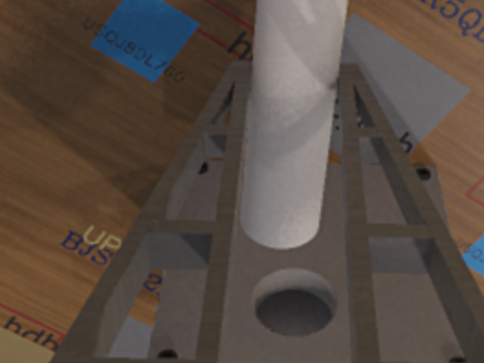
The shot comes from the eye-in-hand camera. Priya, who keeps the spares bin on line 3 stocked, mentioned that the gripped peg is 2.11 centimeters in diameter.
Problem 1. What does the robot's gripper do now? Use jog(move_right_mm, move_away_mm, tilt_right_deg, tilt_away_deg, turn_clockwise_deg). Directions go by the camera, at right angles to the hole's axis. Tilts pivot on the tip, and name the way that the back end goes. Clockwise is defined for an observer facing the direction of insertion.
jog(5.0, -1.4, -3, 0, 0)
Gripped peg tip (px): (279, 225)
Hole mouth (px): (294, 301)
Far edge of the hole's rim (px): (295, 271)
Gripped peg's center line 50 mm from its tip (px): (295, 67)
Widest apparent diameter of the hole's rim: 80 px
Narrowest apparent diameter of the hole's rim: 62 px
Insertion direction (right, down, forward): [-0.04, 0.90, 0.43]
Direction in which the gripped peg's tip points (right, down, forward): [-0.10, 0.90, 0.43]
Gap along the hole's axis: 26 mm
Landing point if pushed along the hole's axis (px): (277, 296)
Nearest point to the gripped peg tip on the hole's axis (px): (297, 229)
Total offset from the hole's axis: 5 mm
